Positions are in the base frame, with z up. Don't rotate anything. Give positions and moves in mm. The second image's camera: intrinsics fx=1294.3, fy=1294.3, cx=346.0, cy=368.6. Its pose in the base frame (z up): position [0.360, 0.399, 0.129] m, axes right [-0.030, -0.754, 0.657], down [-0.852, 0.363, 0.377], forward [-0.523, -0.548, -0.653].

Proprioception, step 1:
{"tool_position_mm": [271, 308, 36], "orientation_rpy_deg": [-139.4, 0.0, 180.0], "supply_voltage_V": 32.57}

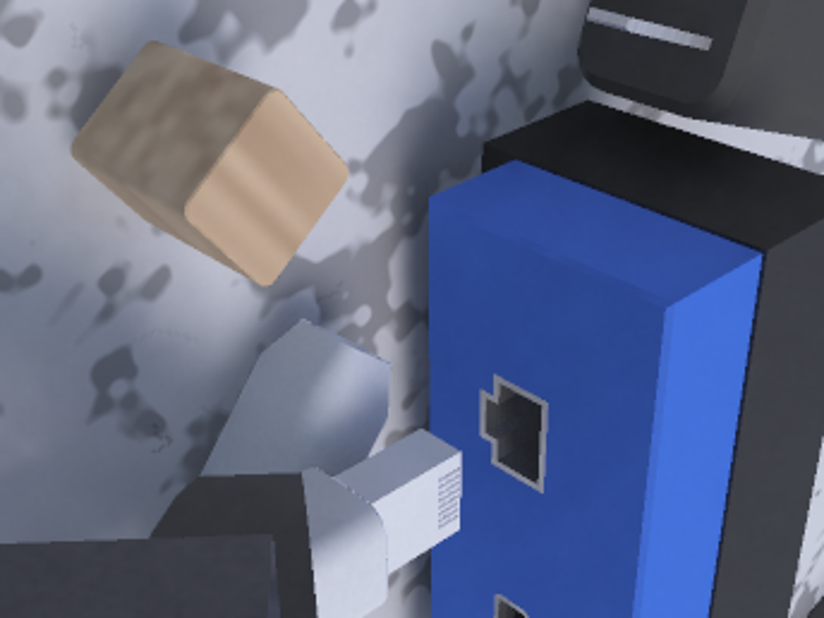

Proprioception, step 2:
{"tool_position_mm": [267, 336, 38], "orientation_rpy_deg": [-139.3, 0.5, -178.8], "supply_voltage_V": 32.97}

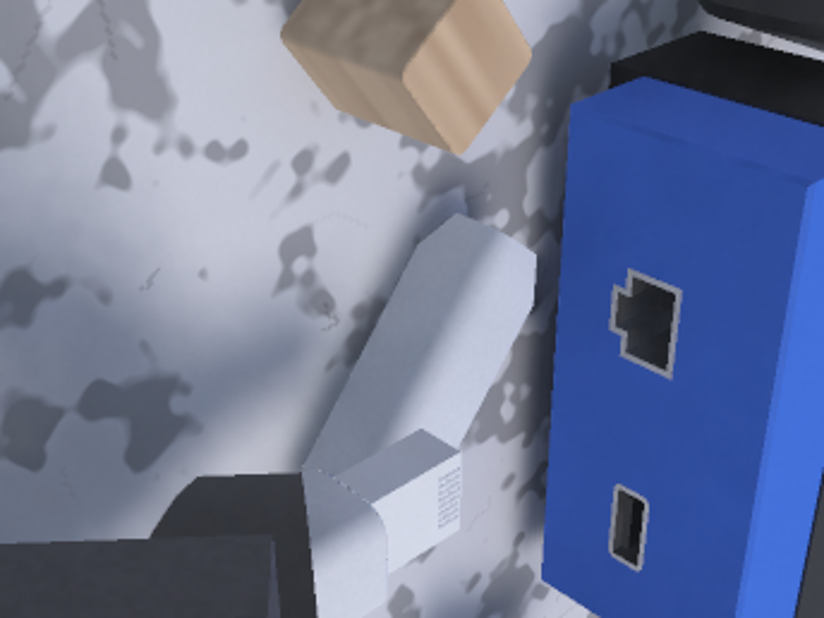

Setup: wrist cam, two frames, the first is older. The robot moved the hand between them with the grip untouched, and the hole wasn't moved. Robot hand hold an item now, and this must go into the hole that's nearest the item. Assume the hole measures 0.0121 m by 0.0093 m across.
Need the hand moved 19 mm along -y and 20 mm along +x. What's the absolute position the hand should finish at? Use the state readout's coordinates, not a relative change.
[287, 317, 38]
